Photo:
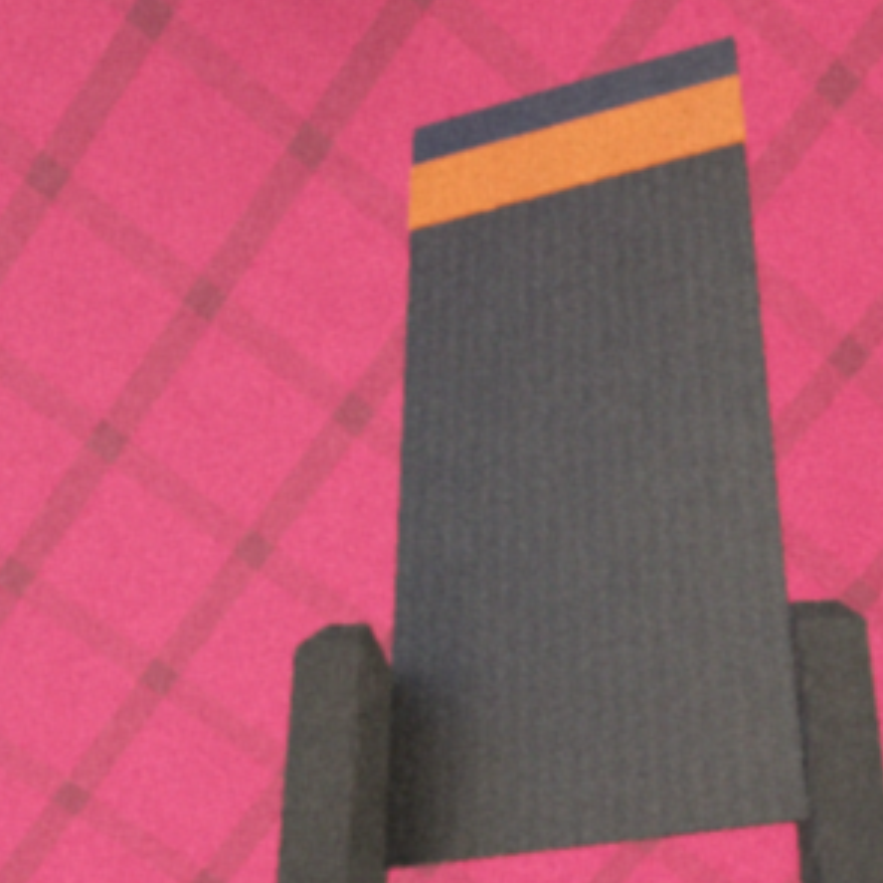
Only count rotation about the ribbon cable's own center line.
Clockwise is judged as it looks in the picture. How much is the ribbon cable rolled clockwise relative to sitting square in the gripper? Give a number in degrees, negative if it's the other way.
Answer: -14.2

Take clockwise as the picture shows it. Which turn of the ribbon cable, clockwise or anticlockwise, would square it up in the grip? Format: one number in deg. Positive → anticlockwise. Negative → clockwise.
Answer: -14.2

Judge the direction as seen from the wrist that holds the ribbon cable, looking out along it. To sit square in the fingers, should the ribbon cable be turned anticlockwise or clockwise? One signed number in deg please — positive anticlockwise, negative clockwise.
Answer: -14.2

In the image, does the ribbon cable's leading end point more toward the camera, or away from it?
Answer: away

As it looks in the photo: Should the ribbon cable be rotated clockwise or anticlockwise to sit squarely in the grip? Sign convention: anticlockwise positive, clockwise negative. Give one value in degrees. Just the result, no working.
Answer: -14.2
